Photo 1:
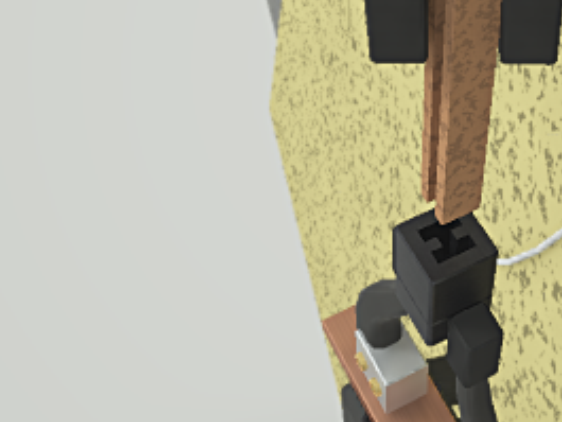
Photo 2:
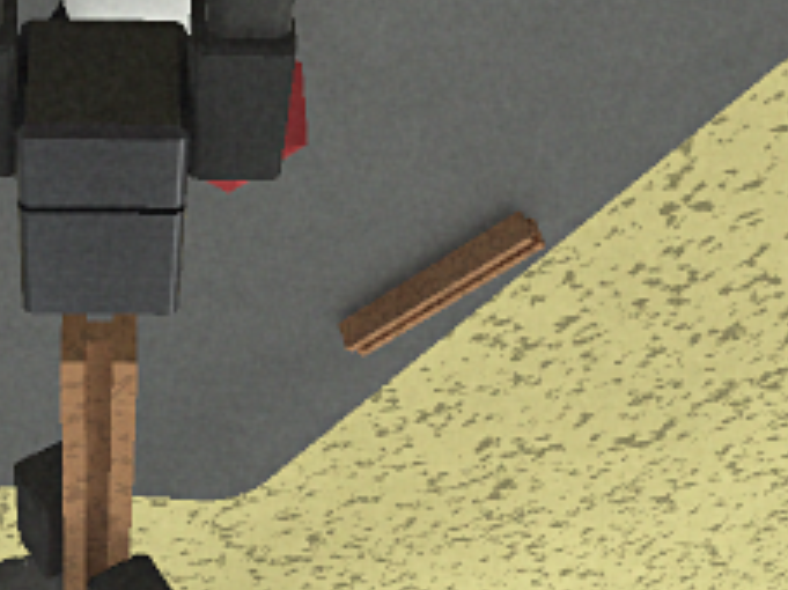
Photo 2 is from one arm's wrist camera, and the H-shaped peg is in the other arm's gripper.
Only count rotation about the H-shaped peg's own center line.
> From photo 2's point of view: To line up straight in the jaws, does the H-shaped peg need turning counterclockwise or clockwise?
counterclockwise
